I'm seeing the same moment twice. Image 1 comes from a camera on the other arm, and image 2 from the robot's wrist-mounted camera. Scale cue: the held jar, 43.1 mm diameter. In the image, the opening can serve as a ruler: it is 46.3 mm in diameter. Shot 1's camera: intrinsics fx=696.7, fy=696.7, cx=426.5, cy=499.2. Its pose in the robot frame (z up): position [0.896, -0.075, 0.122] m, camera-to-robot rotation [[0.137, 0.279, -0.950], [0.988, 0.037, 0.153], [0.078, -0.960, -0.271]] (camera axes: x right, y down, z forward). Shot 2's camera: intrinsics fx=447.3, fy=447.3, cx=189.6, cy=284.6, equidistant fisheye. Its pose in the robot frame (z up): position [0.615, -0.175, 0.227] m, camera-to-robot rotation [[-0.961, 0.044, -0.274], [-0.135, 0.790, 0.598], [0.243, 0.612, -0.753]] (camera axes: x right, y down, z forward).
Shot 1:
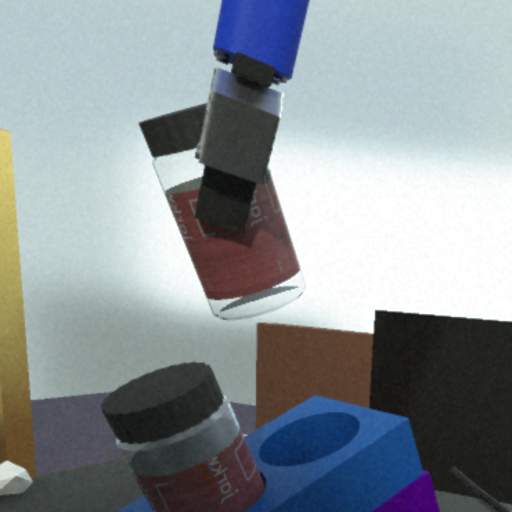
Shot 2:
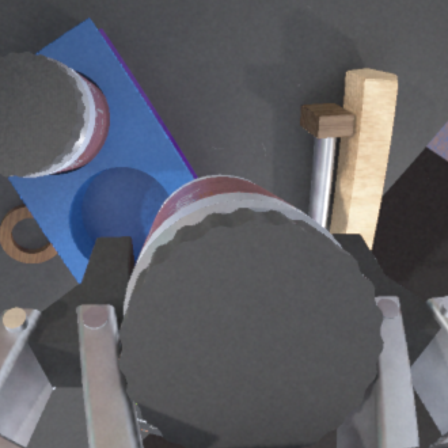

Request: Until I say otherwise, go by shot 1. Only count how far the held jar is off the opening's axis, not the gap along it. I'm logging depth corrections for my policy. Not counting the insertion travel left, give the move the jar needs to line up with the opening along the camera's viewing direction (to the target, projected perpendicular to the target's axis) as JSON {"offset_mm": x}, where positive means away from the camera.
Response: {"offset_mm": -37.3}

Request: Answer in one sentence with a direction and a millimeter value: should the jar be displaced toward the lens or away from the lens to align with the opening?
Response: It should be displaced 37.3 mm toward the lens.

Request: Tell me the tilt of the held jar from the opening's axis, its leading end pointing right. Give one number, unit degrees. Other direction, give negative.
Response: 0

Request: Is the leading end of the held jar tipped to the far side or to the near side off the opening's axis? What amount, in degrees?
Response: far side, 1°
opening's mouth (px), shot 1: [309, 437]
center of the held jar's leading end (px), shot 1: [261, 302]
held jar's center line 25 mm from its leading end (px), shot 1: [240, 245]
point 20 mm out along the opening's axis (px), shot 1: [294, 397]
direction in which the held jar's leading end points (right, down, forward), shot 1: [0.22, 0.81, 0.55]
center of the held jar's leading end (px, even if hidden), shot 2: [220, 243]
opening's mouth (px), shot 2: [121, 220]
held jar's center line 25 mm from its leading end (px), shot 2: [226, 264]
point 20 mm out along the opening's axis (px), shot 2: [114, 229]
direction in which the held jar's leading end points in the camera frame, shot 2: [-0.01, -0.31, 0.95]
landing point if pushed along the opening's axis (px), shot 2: [208, 217]
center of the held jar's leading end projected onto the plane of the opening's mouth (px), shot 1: [299, 407]
